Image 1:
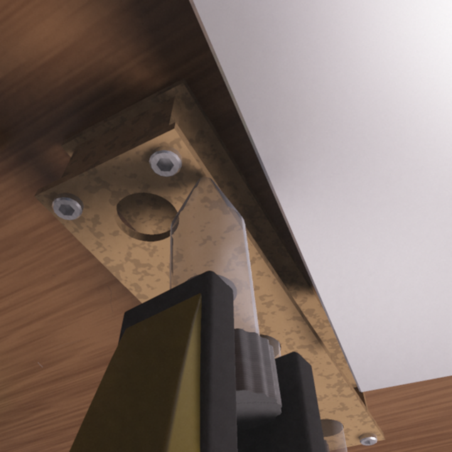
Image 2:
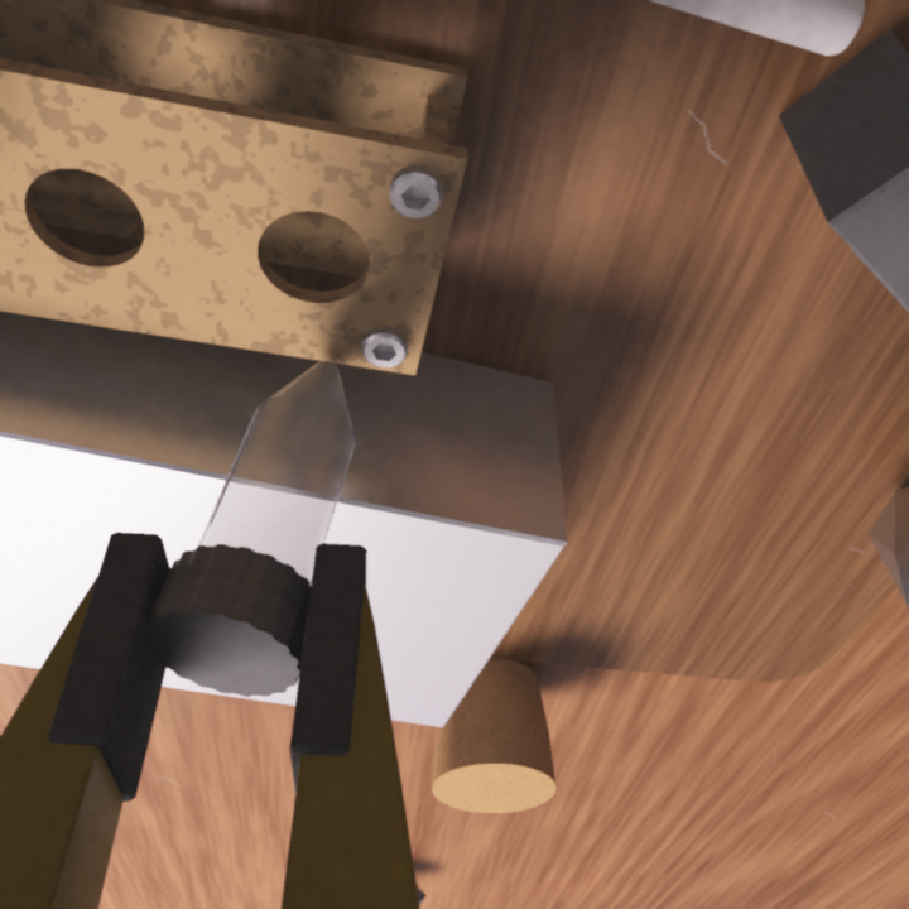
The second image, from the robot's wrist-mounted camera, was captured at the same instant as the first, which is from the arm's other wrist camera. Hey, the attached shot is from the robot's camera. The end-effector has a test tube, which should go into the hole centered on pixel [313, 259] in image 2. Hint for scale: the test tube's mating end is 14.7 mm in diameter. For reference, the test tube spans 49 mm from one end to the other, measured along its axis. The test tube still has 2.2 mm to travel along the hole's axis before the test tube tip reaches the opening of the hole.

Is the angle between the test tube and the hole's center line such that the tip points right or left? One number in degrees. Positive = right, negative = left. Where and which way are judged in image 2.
8
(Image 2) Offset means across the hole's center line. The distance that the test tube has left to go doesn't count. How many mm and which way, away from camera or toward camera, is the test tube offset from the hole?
18 mm away from the camera.
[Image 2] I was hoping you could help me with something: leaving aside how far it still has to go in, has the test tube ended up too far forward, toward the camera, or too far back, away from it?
back
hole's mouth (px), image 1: (146, 218)
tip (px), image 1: (205, 183)
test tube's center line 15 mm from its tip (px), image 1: (208, 236)
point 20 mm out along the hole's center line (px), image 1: (133, 282)
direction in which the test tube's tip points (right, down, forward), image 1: [-0.07, -0.74, 0.67]
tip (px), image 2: (326, 370)
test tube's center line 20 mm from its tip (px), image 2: (290, 468)
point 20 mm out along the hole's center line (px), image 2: (295, 357)
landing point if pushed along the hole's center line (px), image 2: (328, 360)
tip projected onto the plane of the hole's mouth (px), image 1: (205, 177)
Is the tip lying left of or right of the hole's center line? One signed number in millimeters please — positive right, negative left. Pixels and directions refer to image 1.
12
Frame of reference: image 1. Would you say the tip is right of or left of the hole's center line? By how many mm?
12 mm right
